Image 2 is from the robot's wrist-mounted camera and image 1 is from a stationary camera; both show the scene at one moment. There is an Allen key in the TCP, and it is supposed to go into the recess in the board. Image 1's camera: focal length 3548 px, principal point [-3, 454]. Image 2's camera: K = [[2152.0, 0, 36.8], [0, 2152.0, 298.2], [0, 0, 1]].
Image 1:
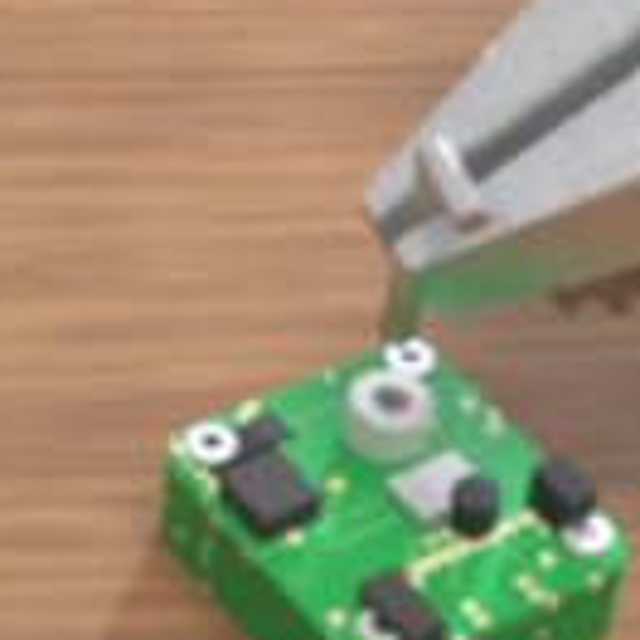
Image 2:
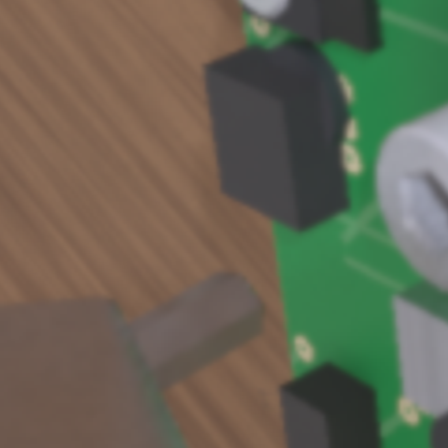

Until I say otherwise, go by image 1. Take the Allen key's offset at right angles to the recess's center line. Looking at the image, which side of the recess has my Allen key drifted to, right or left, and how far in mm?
Left, 0.8 mm
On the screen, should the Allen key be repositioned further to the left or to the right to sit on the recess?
It should be repositioned further to the right.
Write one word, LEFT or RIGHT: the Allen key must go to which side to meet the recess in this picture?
RIGHT
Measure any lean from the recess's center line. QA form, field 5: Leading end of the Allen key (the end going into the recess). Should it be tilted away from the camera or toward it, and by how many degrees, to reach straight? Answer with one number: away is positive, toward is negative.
-3°
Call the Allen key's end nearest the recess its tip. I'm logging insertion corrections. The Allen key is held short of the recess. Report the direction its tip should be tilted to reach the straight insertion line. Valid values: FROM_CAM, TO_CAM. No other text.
TO_CAM
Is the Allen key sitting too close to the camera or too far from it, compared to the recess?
Too close
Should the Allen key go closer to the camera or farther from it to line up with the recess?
Farther
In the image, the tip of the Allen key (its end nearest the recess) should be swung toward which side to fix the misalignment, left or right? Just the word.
right
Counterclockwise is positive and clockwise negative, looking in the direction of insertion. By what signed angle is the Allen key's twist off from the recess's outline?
-13°
